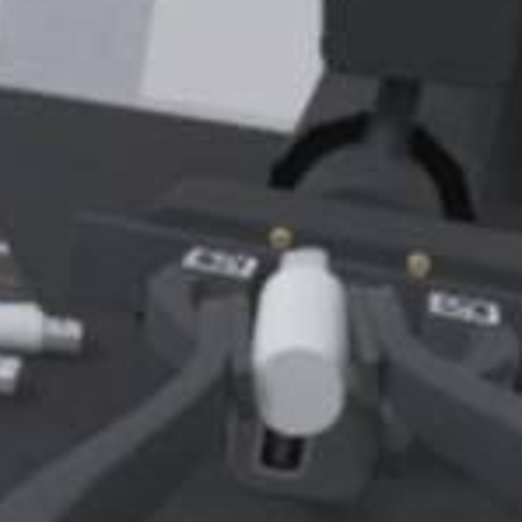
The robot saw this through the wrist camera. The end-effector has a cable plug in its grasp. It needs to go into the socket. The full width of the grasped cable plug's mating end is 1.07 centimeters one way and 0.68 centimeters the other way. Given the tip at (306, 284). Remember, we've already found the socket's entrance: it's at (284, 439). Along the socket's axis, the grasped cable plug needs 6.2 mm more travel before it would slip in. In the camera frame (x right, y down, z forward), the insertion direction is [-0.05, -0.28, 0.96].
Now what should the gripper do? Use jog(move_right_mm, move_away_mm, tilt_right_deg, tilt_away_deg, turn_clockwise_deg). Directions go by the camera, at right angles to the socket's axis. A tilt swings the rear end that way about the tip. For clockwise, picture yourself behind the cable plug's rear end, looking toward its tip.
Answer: jog(-7.1, 27.1, 5, -3, 13)
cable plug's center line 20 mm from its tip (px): (302, 332)
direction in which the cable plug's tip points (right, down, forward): [0.03, -0.35, 0.94]
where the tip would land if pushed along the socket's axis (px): (303, 273)
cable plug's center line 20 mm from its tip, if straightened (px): (314, 322)
